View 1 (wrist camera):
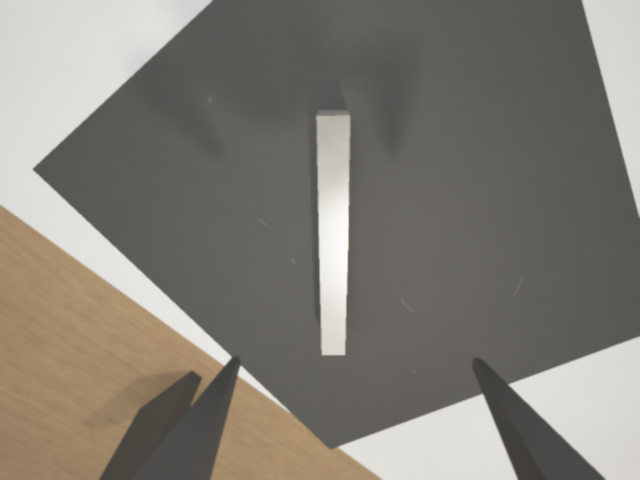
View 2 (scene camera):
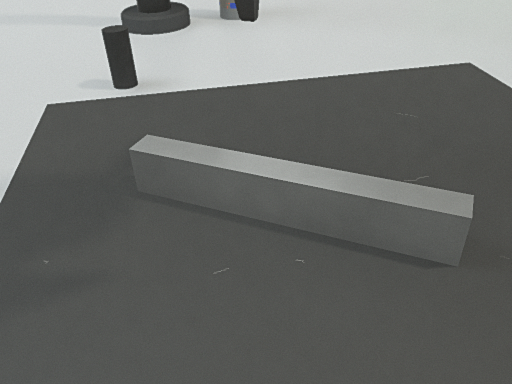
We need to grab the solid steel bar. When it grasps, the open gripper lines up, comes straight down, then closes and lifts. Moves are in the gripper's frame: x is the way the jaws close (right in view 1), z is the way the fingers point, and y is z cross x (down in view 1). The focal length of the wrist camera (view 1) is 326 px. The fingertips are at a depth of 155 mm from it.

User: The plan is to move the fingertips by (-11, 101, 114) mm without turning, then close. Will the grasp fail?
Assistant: Yes
